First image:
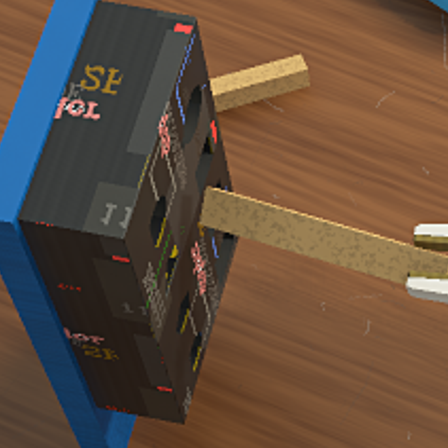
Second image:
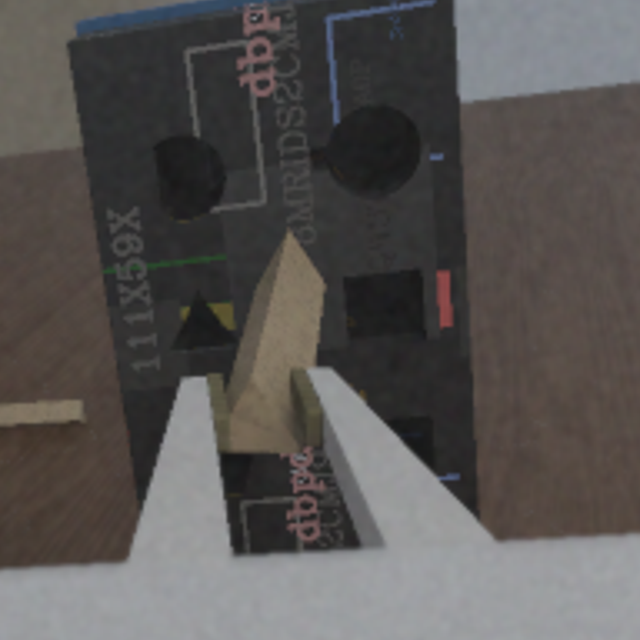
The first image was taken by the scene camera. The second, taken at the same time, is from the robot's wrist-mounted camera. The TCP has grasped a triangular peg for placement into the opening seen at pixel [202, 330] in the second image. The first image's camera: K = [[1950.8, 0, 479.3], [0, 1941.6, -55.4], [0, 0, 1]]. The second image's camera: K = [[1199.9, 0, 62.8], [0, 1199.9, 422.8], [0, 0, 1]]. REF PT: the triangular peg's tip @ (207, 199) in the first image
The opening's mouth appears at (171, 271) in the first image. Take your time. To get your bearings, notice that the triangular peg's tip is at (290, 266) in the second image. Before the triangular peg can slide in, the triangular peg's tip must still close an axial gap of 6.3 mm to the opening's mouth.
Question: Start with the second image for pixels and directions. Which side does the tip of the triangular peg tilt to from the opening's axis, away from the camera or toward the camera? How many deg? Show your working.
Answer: If it were straight, the triangular peg would be seen about 14° from end-on
It's seen about 17° from end-on
Its rear end leans 17 - 14 = 3° away from the camera, so its tip points toward the camera
So: toward, 3°
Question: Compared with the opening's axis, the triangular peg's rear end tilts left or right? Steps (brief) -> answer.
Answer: Tip at (290, 266)
50 mm back along its center line: (265, 378)
If it were straight, that would be at (298, 358)
The difference has a component of 32.0 px left
At about 7.69 px/mm, that's 32.0 / 7.69 = 4.2 mm
Its rear end leans asin(4.2 / 50) = 5° that way, so its tip points right
So: left
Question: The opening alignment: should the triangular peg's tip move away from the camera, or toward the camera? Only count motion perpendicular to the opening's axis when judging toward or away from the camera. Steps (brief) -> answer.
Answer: The second image: tip at (290, 266), opening at (202, 330)
The first image: tip at (207, 199), opening at (171, 271)
Let g be the gap along the axis, d the offset away from the second image's camera, and s the offset to the right in the second image
s ≈ 14.7 mm
In the second image it looks -12.8 mm out along the axis: 0.29 g + 0.95 d - 0.11 s = -12.8
In the first image it looks 5.3 mm out along the axis: 0.97 g + 0.19 d + 0.12 s = 5.3
Solving: g = 6.3 mm, d = -13.7 mm
So: away
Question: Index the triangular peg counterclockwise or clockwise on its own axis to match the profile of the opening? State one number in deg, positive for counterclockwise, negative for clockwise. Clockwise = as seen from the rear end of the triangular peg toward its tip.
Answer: 4
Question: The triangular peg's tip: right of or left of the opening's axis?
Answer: right
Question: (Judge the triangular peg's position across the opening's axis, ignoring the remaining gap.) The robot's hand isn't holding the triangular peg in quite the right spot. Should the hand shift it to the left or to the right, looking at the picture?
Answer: It should shift it to the left.
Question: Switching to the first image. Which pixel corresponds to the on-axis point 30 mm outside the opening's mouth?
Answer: (282, 292)
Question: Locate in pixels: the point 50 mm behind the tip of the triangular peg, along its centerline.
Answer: (390, 253)
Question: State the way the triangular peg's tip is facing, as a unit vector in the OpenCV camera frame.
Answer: [-0.96, -0.26, 0.11]
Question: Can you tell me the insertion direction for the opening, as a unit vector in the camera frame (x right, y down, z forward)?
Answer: [-0.98, -0.16, 0.10]
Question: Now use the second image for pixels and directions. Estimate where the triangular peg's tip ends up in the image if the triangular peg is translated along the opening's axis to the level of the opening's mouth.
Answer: (289, 257)
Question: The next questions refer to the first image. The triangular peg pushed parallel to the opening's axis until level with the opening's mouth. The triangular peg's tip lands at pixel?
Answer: (183, 195)
